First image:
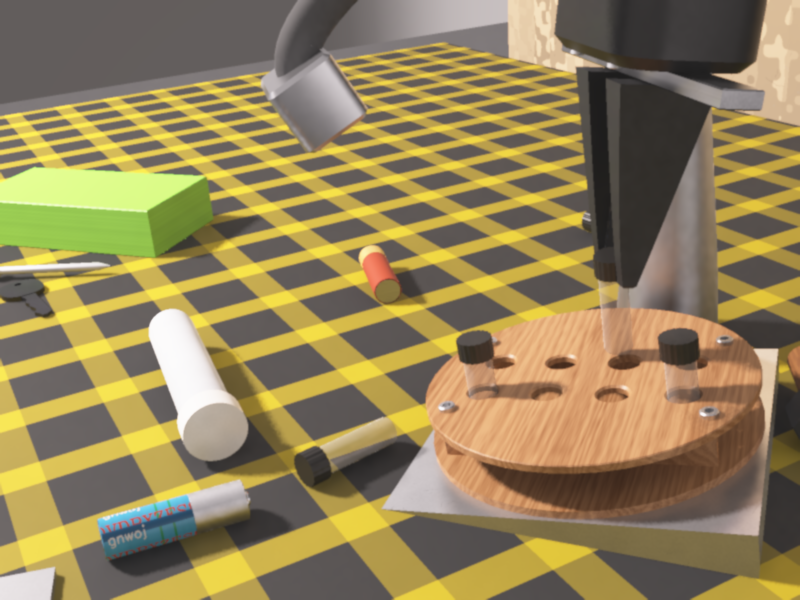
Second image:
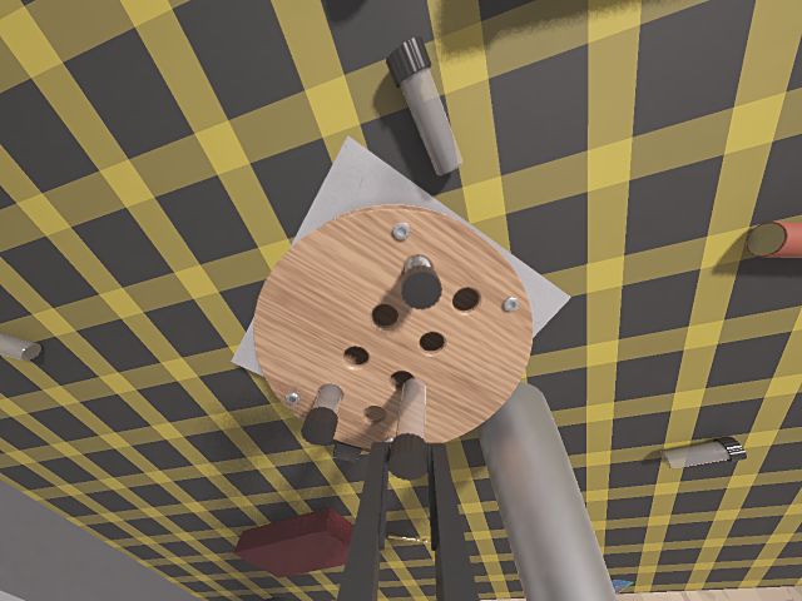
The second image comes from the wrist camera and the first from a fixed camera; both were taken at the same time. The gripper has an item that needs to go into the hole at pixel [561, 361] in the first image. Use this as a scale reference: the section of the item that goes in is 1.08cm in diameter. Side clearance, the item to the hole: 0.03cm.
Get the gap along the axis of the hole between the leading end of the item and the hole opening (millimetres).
3.2 mm
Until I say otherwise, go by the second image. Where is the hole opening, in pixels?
(431, 344)
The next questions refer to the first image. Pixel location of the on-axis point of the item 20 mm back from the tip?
(615, 303)
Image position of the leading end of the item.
(618, 348)
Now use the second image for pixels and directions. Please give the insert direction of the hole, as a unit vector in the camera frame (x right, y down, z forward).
[-0.03, -0.39, 0.92]
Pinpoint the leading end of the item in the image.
(414, 387)
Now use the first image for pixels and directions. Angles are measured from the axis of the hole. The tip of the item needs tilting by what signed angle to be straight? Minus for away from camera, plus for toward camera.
+6.0°
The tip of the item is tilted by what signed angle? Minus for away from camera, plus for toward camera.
-6.0°
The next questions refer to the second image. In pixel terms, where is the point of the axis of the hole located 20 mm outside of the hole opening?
(437, 372)
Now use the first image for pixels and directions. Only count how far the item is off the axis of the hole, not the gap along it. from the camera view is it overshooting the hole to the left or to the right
to the right
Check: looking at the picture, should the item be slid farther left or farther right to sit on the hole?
Farther left
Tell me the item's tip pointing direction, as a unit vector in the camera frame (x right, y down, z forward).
[0.17, 0.87, 0.46]
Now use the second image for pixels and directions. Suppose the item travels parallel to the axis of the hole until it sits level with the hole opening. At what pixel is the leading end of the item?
(414, 382)
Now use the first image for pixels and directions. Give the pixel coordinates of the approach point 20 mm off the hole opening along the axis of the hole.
(554, 315)
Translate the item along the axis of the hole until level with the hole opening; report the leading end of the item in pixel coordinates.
(619, 355)
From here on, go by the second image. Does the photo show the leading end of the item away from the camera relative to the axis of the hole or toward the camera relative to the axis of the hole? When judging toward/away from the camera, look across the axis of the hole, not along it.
Away
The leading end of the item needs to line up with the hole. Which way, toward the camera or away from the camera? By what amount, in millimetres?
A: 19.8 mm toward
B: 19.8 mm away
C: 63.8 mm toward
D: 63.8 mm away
A
